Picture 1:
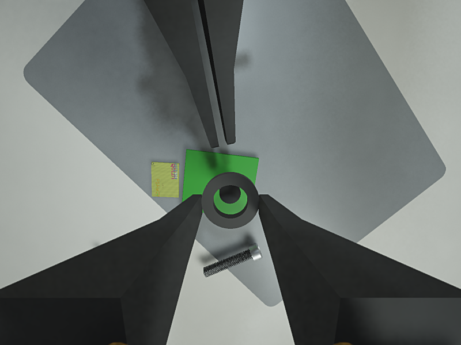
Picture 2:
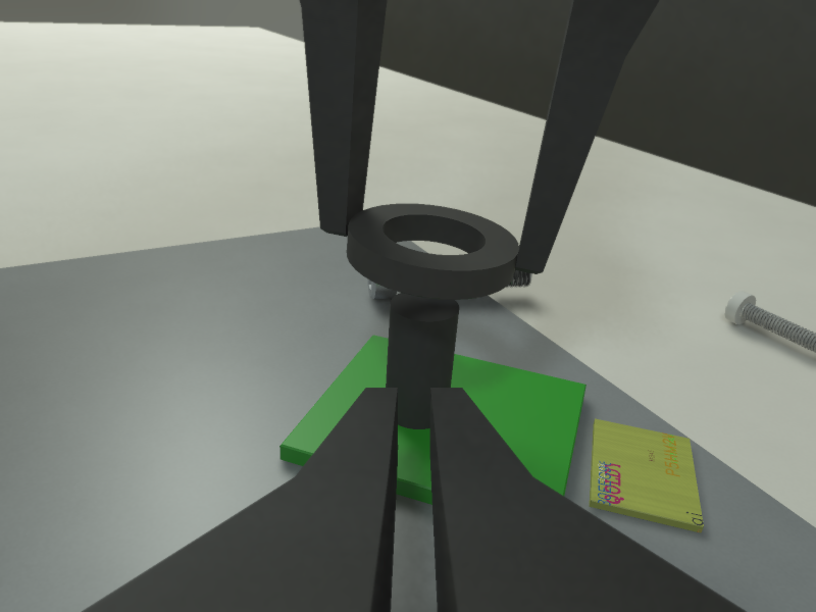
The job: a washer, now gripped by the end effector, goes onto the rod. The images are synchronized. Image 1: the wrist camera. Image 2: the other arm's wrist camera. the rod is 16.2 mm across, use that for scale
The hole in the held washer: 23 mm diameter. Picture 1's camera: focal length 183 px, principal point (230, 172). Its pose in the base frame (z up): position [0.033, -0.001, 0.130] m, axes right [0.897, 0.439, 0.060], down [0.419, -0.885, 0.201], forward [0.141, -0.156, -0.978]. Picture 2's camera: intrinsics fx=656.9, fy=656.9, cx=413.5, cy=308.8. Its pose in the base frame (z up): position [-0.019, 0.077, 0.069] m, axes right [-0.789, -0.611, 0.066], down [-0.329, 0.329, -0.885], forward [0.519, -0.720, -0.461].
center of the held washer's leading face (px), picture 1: (230, 198)
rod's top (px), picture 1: (230, 193)
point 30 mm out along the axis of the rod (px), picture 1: (233, 209)
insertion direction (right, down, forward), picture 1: [-0.06, -0.20, 0.98]
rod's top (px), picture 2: (424, 305)
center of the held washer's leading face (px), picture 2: (430, 260)
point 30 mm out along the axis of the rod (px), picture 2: (435, 180)
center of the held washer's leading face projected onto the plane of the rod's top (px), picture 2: (426, 305)
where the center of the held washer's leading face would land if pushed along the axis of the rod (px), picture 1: (229, 193)

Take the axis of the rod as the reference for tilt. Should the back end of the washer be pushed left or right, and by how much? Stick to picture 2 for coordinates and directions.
Left, 3°

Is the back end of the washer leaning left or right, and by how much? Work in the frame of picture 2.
Right, 3°

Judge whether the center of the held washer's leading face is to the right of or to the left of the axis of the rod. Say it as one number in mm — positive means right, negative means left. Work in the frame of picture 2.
0.4
